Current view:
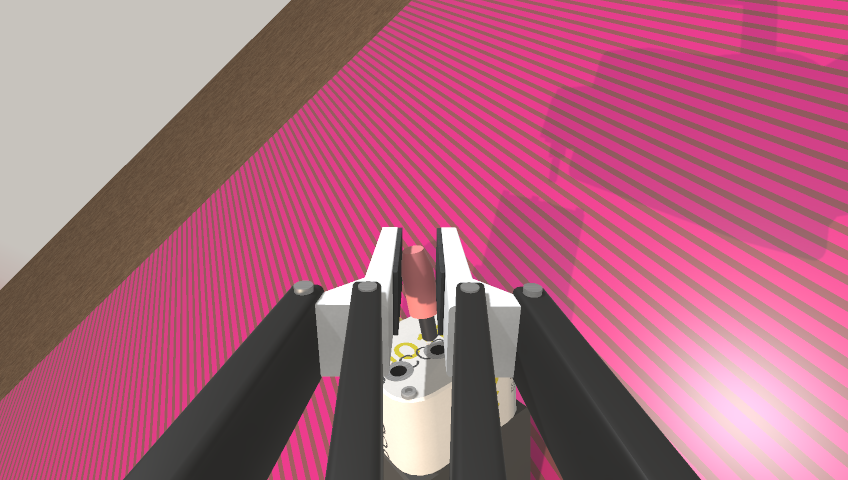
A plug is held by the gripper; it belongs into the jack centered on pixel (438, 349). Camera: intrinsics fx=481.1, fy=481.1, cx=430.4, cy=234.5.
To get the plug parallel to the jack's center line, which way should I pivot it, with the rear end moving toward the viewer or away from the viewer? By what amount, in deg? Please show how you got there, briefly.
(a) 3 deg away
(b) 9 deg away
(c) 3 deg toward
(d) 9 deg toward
Tip at [430, 338]
30 mm back along its center line: [414, 259]
If it were straight, that would be at [423, 260]
The difference has a component of 1.9 px away from the viewer
At about 1.34 px/mm, that's 1.9 / 1.34 = 1.4 mm
Its rear end leans asin(1.4 / 30) = 3° that way, so its tip points toward the viewer
=> c

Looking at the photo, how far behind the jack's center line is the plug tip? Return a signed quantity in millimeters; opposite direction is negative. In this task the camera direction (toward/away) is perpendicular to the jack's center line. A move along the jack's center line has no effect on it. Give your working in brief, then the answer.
Tip at [430, 338], jack at [438, 349]
Gap along the axis ≈ 9.9 mm
Pushed straight in, it lands at [432, 361]
Its miss has a component of 11.3 px toward the viewer
Scale that way ≈ 1.72 px/mm
Offset = 11.3 / 1.72 = 6.6 mm
=> -6.6

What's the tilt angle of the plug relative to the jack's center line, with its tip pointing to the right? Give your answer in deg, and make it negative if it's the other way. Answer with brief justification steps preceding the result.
Tip at [430, 338]
30 mm back along its center line: [414, 259]
If it were straight, that would be at [423, 260]
The difference has a component of 8.1 px to the left
At about 3.1 px/mm, that's 8.1 / 3.1 = 2.6 mm
Its rear end leans asin(2.6 / 30) = 5° that way, so its tip points to the right
=> 5

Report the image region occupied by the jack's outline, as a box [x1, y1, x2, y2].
[430, 345, 446, 354]

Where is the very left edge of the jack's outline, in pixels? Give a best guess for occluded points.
[430, 350]
